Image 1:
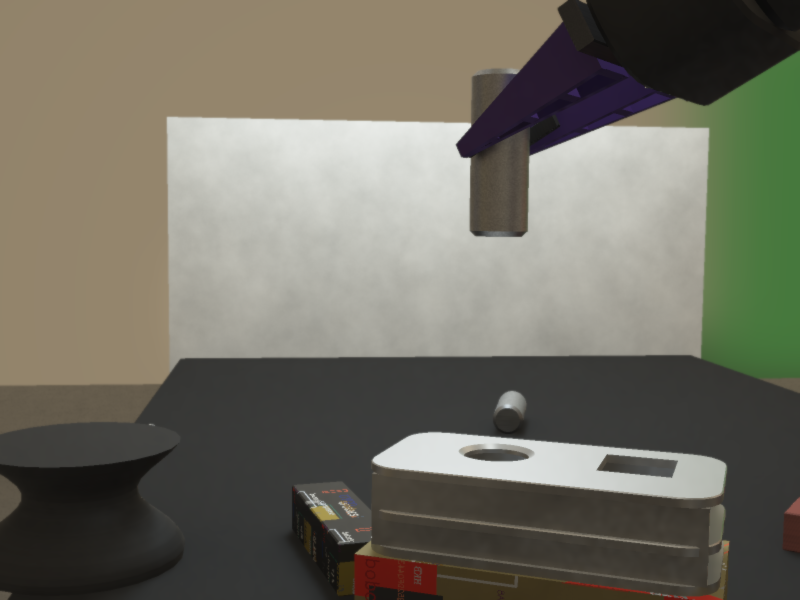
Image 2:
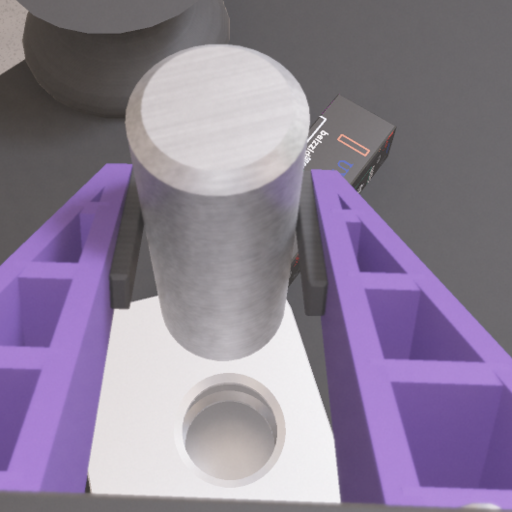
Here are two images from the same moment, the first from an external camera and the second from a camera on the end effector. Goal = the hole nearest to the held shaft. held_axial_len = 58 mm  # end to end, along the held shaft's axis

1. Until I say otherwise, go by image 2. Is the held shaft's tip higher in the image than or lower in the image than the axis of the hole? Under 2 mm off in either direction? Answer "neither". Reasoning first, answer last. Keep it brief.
Leading end at (223, 304), hole at (229, 428)
Gap along the axis ≈ 79.1 mm
Pushed straight in, it lands at (225, 426)
Its miss has a component of 1.4 px toward the top of the picture
Scale that way ≈ 4.12 px/mm
Offset = 1.4 / 4.12 = 0.3 mm
=> neither
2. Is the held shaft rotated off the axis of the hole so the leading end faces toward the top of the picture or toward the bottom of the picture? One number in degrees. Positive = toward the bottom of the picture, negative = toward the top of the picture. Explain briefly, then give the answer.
Leading end at (223, 304)
50 mm back along its center line: (218, 145)
If it were straight, that would be at (219, 144)
The difference has a component of 0.6 px toward the bottom of the picture
At about 6.99 px/mm, that's 0.6 / 6.99 = 0.1 mm
Its rear end leans asin(0.1 / 50) = 0° that way
=> 0
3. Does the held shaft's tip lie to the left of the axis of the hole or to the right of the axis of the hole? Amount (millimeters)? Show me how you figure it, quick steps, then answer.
Leading end at (223, 304), hole at (229, 428)
Gap along the axis ≈ 79.1 mm
Pushed straight in, it lands at (225, 426)
Its miss has a component of 4.2 px to the left
Scale that way ≈ 4.02 px/mm
Offset = 4.2 / 4.02 = 1.0 mm
=> 1.0 mm left
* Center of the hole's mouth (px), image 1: (496, 452)
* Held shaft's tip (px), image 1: (498, 236)
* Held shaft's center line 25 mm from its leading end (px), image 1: (499, 166)
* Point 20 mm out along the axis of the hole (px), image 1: (497, 398)
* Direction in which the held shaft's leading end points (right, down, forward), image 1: [-0.01, 1.00, 0.09]
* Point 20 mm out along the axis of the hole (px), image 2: (229, 405)
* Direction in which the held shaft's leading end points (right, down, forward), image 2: [0.03, 0.55, 0.84]
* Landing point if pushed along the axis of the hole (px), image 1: (494, 452)
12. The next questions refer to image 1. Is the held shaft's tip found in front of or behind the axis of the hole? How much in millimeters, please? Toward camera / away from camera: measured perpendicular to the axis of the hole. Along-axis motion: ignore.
0.8 mm in front
